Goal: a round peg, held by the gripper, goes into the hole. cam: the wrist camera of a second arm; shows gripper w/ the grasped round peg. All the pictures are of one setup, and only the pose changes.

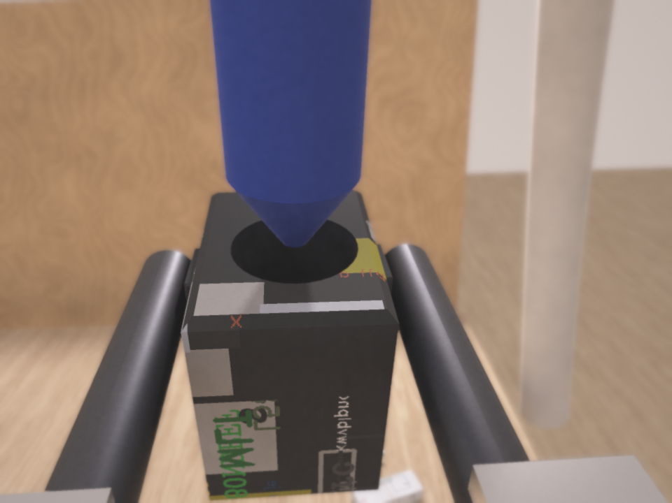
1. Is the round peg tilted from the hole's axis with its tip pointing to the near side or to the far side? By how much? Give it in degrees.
0 deg
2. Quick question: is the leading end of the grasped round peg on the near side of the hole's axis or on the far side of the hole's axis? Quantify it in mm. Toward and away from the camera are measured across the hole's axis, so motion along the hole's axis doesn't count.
0.0 mm
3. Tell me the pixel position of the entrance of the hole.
(294, 245)

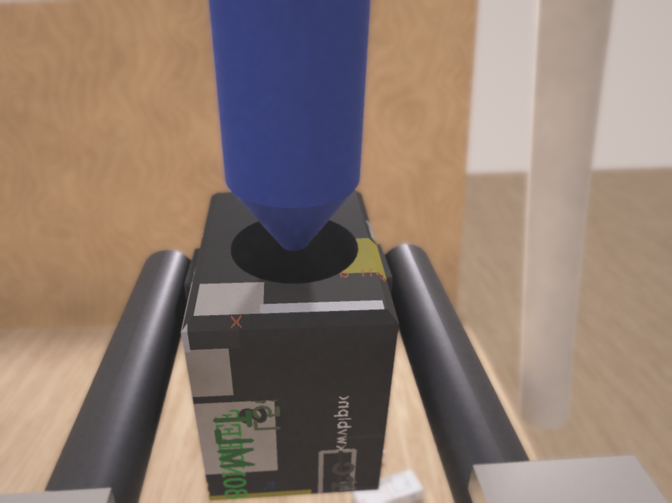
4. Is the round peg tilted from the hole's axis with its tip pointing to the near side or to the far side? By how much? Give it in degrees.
0 deg
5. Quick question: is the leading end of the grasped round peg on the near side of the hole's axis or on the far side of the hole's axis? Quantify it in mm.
0.1 mm to the near side
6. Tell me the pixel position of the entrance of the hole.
(294, 245)

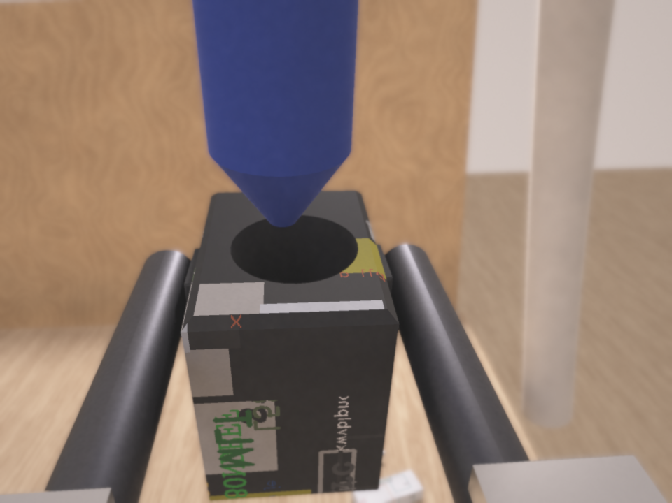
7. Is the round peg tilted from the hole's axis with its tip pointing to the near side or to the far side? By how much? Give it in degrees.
0 deg
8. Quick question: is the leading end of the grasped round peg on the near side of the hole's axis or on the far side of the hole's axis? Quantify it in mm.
2.4 mm to the near side
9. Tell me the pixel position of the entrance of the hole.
(294, 245)

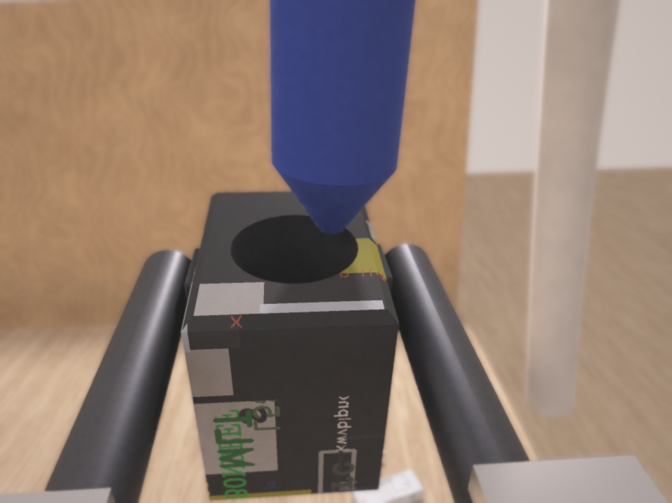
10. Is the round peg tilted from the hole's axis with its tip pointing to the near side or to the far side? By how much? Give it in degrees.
4 deg to the near side
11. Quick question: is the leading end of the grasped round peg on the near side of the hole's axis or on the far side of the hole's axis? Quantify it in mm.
7.1 mm to the far side
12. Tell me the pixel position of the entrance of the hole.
(294, 245)

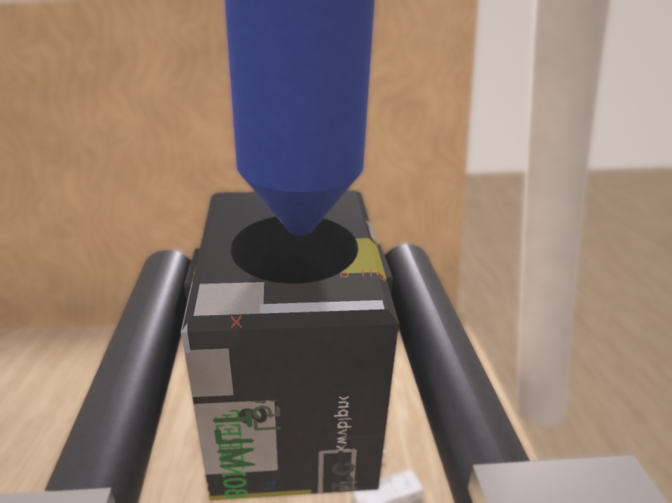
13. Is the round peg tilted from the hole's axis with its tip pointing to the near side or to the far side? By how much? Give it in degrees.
0 deg
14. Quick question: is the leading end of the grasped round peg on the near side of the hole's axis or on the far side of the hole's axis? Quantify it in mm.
6.9 mm to the far side
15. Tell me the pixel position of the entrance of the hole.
(294, 245)

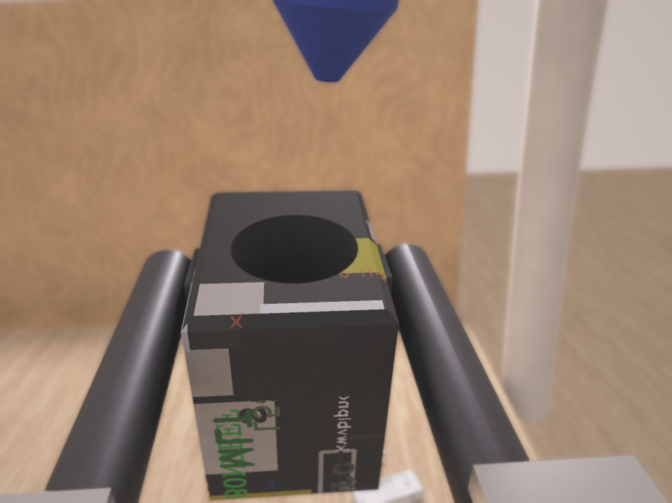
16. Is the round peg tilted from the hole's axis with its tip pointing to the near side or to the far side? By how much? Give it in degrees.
3 deg to the near side
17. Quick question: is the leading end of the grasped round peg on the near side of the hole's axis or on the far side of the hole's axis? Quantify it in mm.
22.8 mm to the far side
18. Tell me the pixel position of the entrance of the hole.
(294, 245)

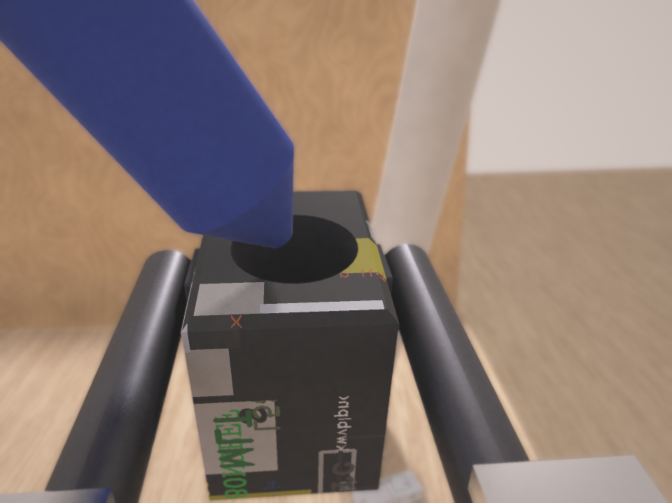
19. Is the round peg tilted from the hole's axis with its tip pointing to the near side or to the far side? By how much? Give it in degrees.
5 deg to the far side
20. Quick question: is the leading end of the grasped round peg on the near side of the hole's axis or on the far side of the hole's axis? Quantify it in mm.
2.9 mm to the near side
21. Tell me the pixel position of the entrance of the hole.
(294, 245)
